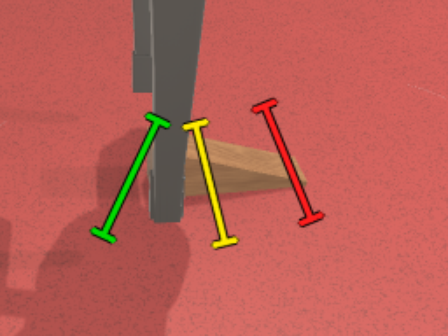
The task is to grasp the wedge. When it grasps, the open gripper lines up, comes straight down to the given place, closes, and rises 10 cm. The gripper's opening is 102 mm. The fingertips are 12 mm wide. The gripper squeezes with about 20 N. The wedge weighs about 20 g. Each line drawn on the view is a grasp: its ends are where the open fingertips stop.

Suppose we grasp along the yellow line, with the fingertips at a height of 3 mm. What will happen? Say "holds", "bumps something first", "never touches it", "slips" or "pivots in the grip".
holds
